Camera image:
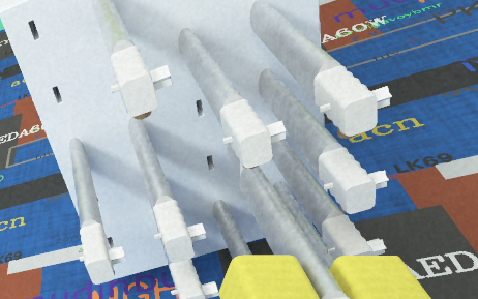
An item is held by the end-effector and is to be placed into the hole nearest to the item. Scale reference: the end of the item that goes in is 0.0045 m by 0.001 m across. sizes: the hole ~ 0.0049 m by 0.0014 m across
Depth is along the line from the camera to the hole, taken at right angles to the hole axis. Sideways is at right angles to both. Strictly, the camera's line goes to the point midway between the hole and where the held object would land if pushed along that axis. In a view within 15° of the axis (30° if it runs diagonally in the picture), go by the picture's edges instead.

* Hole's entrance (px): (199, 108)
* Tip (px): (229, 144)
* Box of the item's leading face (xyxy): [226, 135, 231, 153]
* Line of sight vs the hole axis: 31 degrees
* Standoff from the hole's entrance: 25.2 mm
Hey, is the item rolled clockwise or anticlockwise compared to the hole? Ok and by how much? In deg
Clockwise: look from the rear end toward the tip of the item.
Clockwise, 9 degrees
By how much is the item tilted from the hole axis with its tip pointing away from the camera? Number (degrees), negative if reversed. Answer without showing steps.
0
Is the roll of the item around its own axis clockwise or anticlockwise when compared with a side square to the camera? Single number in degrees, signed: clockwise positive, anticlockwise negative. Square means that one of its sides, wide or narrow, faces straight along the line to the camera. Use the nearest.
25
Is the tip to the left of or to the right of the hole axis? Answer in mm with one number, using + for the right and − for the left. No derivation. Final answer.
1.6
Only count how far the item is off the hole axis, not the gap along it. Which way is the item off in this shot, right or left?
It's off to the right.
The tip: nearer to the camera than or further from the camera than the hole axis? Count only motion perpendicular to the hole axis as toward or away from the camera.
Nearer
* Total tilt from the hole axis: 0 degrees
